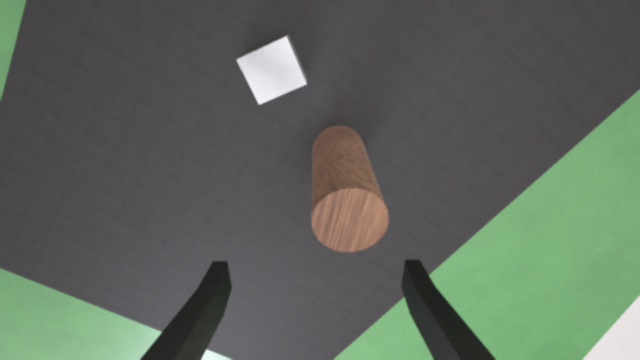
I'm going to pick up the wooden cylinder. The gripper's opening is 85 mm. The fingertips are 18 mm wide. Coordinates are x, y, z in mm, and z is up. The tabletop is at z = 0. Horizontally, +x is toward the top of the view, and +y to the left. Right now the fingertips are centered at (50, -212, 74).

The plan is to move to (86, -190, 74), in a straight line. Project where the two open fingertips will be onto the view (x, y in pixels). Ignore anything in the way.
(169, 213) and (363, 212)

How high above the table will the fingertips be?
74 mm

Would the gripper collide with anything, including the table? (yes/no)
yes

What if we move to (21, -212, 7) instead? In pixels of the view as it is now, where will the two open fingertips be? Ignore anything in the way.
(256, 237) and (375, 236)

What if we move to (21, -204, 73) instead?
(222, 312) and (381, 310)
